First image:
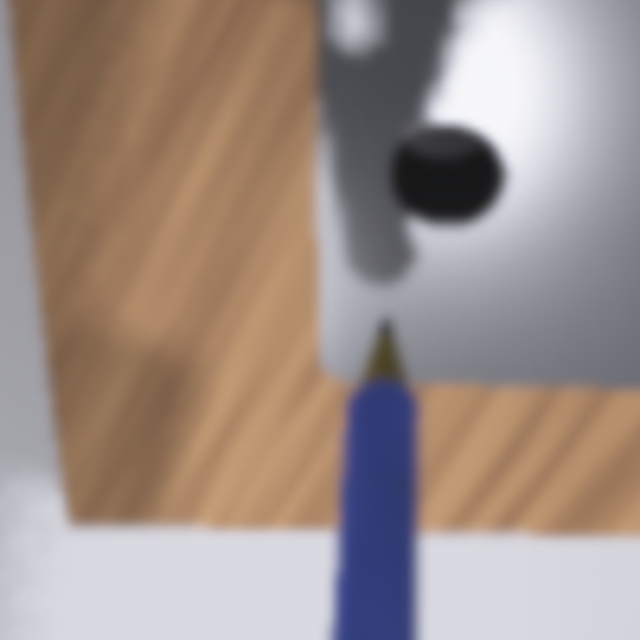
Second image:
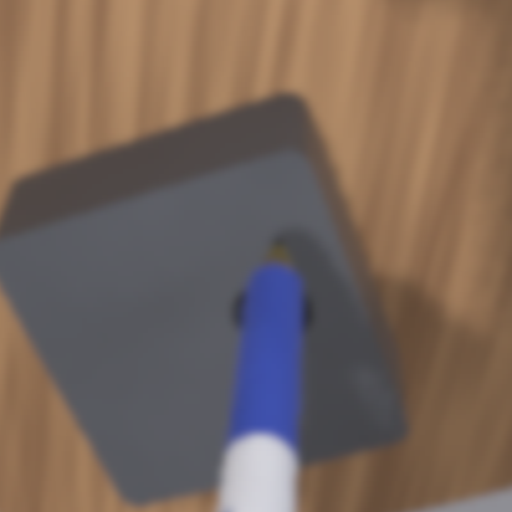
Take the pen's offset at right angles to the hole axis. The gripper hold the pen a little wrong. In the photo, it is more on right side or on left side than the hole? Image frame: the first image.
Left side

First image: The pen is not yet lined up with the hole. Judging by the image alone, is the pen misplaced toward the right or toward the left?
Toward the left

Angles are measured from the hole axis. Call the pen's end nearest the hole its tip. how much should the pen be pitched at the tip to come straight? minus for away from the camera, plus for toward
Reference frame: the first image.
-7°

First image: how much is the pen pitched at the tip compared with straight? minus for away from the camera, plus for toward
+7°

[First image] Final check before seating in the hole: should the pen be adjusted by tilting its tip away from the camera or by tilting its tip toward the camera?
It should be adjusted by tilting its tip 7° away from the camera.

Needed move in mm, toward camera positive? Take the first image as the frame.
17.3 mm
